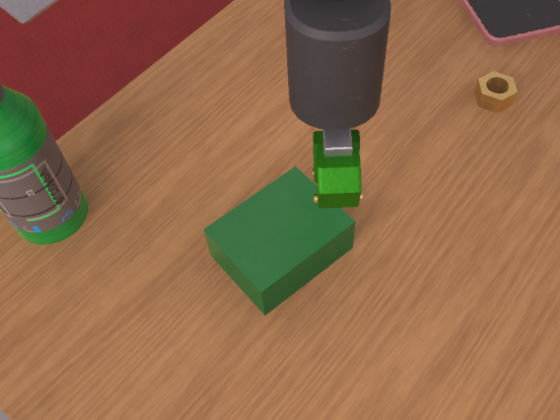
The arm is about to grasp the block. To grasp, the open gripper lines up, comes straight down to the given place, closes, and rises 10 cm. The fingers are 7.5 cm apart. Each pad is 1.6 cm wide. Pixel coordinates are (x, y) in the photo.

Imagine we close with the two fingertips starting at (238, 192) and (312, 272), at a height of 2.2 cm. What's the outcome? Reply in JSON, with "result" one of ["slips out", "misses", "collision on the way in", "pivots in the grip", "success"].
{"result": "success"}
